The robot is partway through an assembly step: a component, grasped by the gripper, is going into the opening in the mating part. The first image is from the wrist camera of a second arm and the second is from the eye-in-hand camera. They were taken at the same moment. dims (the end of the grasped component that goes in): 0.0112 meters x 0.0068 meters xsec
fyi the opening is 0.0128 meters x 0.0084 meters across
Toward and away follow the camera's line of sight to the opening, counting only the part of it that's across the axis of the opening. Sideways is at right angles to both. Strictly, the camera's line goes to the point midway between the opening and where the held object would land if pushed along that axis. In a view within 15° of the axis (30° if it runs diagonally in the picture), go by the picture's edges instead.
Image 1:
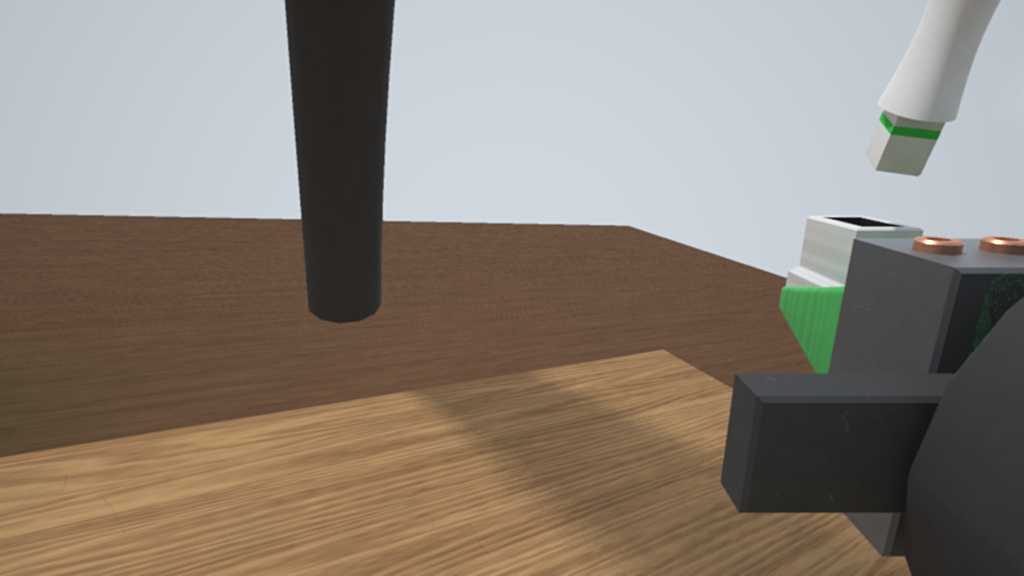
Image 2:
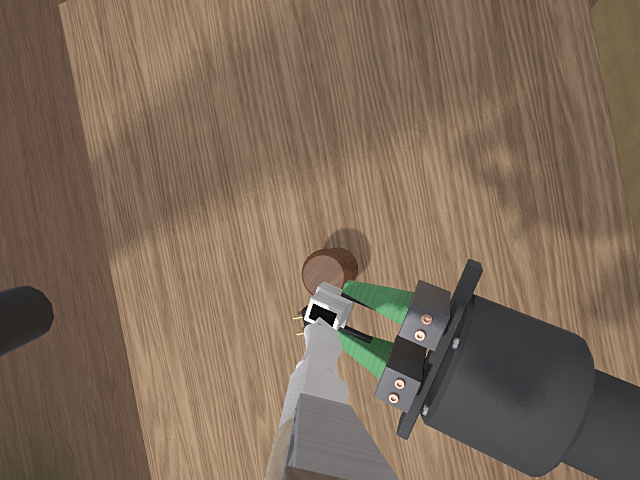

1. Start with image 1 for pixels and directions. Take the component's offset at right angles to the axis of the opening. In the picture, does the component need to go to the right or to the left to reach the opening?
It needs to go to the left.
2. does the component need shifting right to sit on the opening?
no
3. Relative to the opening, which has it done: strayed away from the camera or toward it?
toward
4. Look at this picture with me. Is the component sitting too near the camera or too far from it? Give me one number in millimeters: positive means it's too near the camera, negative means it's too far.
+3.9 mm
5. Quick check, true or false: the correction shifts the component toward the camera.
False
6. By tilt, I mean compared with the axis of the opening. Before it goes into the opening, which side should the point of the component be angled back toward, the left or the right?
It should be angled back toward the right.
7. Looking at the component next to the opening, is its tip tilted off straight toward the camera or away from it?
Its tip is tilted off away from the camera.
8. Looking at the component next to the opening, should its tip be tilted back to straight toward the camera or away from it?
Its tip should be tilted back toward the camera.
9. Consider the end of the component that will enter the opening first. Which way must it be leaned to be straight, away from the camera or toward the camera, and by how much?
Toward the camera, 13°
